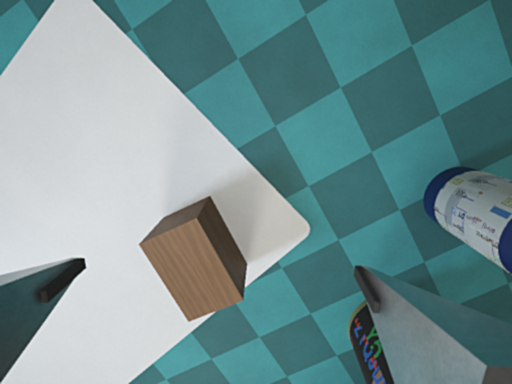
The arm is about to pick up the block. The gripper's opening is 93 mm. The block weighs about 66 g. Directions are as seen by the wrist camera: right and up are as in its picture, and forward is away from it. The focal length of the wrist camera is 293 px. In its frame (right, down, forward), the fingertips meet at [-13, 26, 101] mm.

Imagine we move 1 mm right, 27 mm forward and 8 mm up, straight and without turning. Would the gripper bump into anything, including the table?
No.
